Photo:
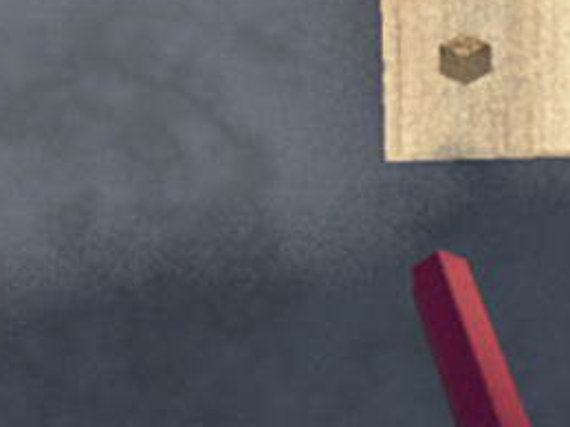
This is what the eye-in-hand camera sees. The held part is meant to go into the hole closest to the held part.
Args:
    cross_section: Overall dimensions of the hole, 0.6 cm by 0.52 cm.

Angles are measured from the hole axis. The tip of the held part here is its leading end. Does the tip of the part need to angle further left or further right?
Further right

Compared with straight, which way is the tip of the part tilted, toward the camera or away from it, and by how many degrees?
Away from the camera, 3°

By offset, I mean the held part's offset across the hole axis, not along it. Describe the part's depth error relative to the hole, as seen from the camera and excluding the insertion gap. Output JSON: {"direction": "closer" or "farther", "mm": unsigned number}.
{"direction": "farther", "mm": 0.7}
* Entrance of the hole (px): [465, 59]
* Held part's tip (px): [437, 276]
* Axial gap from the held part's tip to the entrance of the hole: 35.1 mm
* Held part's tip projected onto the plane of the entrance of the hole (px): [436, 66]
